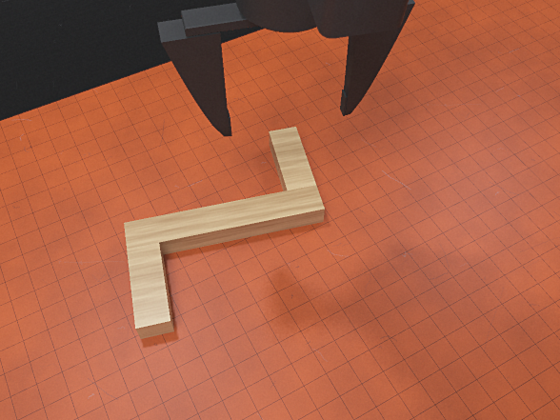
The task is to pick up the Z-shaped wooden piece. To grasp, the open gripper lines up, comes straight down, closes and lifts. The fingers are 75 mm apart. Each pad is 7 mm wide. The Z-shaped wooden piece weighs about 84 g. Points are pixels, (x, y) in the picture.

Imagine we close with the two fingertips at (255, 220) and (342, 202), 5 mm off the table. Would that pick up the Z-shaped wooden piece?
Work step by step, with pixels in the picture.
Way in: a finger hits the Z-shaped wooden piece at (254, 214).
Answer: No
